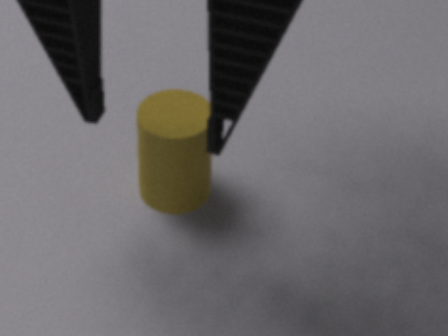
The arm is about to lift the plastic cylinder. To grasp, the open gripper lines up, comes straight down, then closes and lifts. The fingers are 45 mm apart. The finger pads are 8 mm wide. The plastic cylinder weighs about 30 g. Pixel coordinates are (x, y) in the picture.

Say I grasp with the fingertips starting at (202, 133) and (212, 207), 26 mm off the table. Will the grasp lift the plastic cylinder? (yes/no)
no
